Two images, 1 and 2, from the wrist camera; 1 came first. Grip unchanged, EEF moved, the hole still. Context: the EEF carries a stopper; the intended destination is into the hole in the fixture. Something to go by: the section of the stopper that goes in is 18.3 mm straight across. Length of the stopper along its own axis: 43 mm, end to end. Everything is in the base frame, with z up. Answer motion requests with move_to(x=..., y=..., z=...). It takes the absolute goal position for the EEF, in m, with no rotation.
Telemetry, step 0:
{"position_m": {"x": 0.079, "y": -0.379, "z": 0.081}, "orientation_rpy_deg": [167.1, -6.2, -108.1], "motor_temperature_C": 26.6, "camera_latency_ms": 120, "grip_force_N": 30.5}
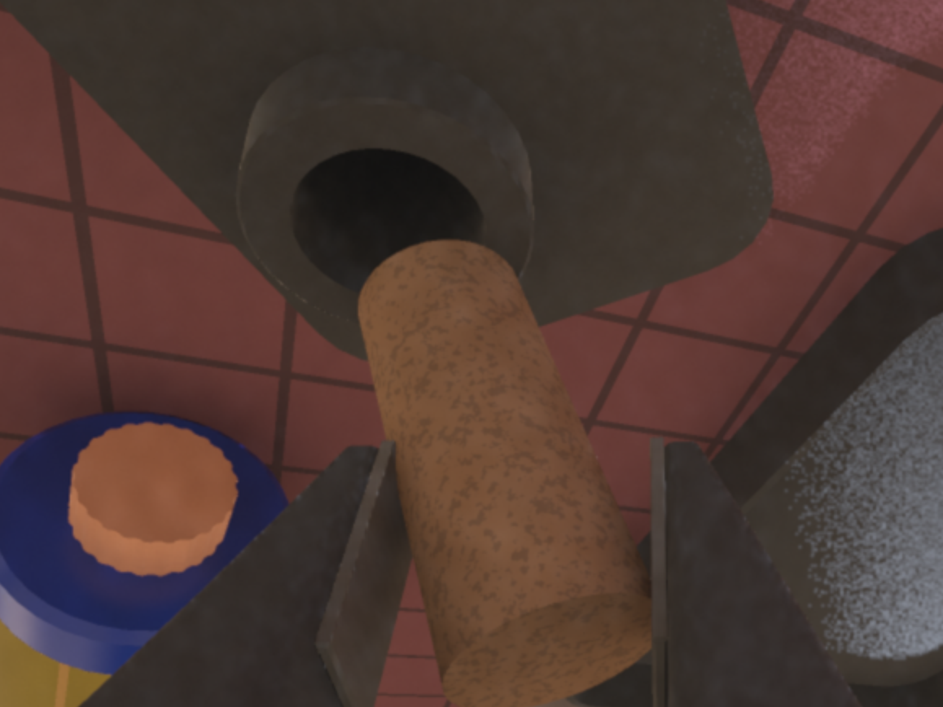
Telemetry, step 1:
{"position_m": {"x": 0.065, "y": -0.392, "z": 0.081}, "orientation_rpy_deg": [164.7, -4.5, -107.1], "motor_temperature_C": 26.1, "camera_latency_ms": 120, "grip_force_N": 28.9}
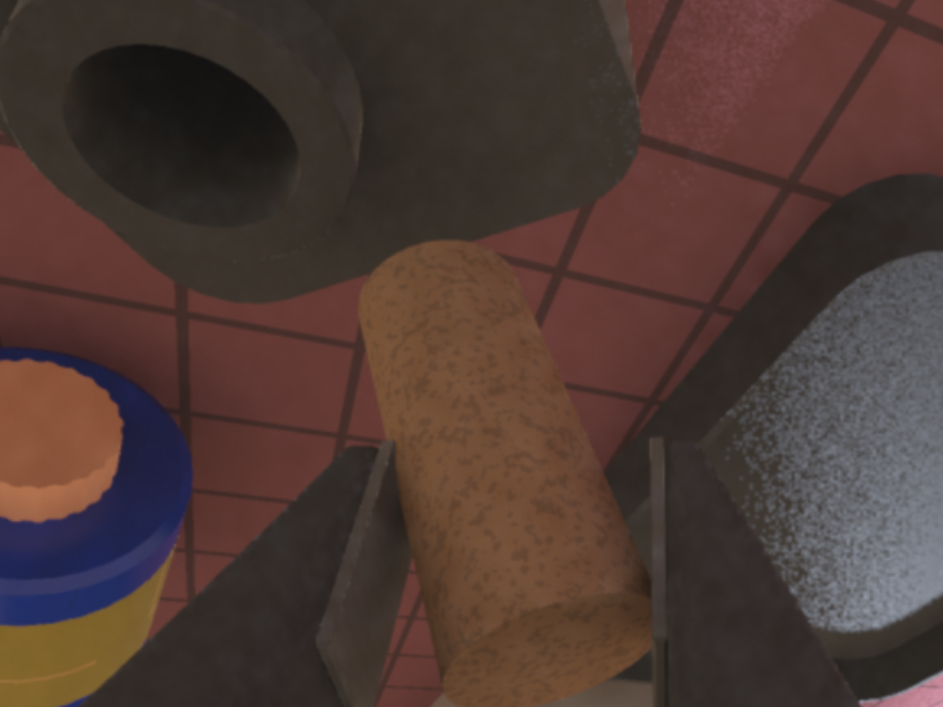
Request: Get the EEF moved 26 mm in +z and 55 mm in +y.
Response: move_to(x=0.065, y=-0.337, z=0.107)
